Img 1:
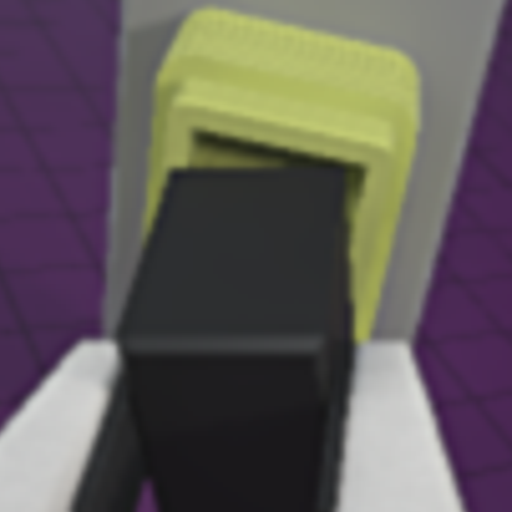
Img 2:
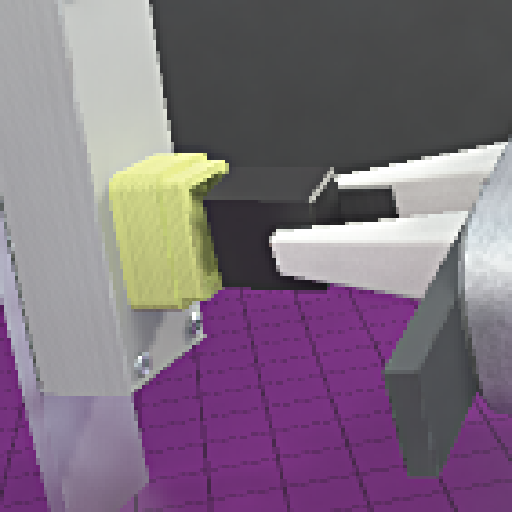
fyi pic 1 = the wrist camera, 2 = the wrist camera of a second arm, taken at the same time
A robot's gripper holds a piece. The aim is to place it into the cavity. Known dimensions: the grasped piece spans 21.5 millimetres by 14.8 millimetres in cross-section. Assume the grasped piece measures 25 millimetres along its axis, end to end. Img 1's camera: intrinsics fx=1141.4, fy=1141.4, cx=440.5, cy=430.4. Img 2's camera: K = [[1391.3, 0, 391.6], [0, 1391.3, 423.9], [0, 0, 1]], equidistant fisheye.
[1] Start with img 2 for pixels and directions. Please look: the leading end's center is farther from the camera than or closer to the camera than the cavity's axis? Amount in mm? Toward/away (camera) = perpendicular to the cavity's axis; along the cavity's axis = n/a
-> 0.9 mm farther

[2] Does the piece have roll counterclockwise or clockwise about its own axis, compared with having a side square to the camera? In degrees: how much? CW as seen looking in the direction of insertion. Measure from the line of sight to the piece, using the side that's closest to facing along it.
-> 30° counterclockwise

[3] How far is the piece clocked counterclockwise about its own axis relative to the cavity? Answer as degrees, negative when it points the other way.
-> 13

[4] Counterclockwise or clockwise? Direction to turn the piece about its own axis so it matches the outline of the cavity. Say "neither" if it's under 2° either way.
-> clockwise
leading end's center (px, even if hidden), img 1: (271, 266)
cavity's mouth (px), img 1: (263, 254)
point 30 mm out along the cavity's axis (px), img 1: (214, 467)
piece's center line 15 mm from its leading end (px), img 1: (252, 371)
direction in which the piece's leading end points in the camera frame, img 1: [0.00, -0.68, 0.73]
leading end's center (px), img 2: (224, 227)
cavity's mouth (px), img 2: (214, 229)
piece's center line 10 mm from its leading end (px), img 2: (266, 228)
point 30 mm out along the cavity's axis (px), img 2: (343, 225)
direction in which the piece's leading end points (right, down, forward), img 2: [-0.94, -0.08, 0.32]
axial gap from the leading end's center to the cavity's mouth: 1.9 mm
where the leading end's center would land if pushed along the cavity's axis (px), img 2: (216, 227)
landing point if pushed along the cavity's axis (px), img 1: (273, 255)

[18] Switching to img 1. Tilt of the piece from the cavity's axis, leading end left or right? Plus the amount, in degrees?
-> 1° left
